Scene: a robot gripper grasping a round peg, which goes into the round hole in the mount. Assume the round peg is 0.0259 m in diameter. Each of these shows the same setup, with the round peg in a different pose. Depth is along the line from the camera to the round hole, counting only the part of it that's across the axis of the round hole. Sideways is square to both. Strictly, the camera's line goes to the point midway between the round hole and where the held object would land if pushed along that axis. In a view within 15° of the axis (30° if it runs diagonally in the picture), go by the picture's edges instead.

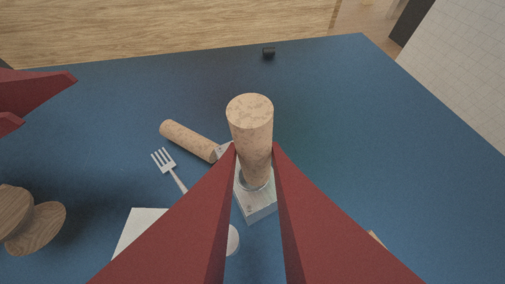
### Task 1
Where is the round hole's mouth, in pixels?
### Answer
[252, 174]

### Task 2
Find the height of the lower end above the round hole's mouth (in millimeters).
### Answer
7.7

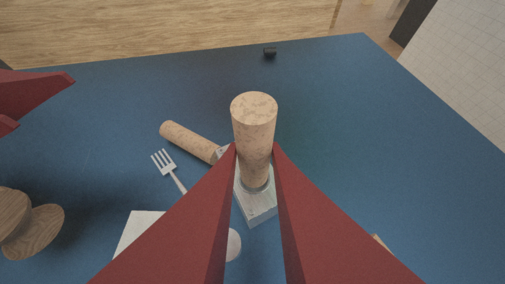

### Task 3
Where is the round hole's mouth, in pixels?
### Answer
[254, 177]

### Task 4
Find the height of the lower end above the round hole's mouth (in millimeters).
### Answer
5.9

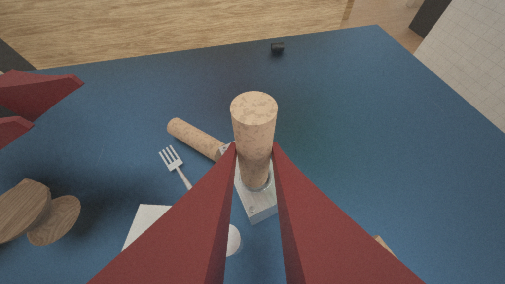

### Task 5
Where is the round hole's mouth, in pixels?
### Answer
[255, 175]

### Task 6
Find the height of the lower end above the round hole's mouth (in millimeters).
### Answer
7.0

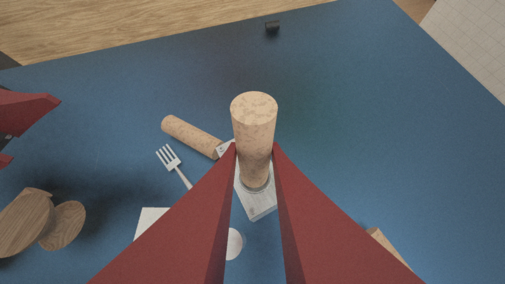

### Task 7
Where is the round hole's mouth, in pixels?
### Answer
[254, 175]

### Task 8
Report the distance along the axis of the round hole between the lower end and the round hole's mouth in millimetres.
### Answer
Hard to tell from this far: probably 0 to 17 mm. A closer look would settle it.

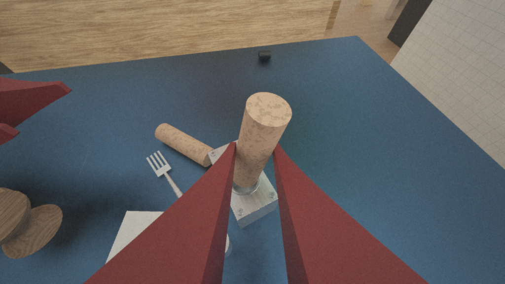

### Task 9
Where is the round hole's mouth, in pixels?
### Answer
[243, 178]

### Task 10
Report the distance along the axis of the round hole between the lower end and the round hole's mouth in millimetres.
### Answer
Hard to tell from this far: probably 8 to 27 mm. A closer look would settle it.

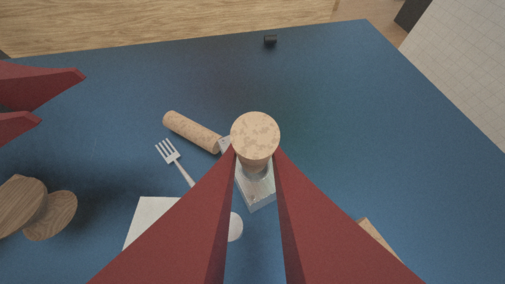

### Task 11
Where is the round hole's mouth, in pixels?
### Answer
[254, 165]

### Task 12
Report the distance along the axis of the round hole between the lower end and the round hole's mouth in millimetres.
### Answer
Hard to tell from this far: probably 4 to 23 mm. A closer look would settle it.

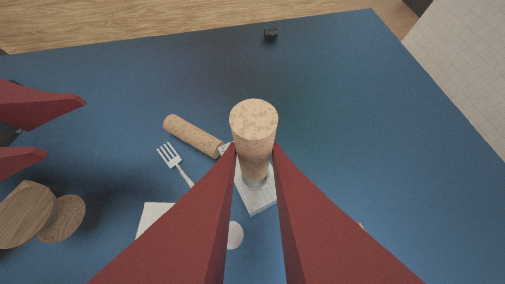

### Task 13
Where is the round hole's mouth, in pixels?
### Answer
[254, 174]

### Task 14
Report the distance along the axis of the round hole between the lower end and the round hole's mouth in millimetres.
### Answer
Hard to tell from this far: probably 14 to 34 mm. A closer look would settle it.

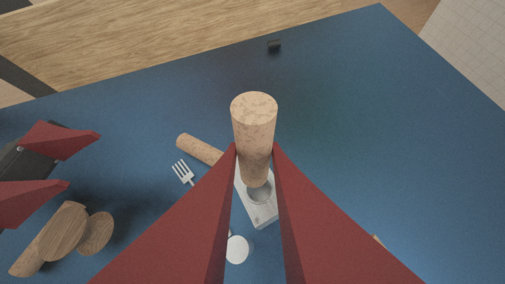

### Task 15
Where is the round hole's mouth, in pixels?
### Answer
[258, 188]

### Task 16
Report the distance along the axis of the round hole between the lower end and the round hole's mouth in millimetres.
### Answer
Hard to tell from this far: probably 25 to 46 mm. A closer look would settle it.
